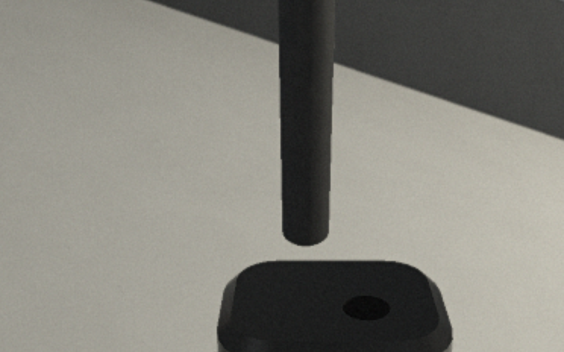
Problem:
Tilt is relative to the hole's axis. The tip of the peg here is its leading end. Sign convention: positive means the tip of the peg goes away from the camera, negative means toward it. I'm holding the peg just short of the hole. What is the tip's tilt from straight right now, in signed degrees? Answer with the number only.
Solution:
16
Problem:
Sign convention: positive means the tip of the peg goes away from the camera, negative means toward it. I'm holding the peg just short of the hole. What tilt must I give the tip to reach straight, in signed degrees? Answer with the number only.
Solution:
-16
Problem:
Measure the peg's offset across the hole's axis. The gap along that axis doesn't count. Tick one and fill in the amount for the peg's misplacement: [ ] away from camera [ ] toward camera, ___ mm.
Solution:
Toward camera, 1.6 mm
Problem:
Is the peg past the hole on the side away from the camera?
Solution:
No
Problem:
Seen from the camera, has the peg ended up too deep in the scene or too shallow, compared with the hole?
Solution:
Too shallow
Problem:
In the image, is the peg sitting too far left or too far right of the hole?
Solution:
Left
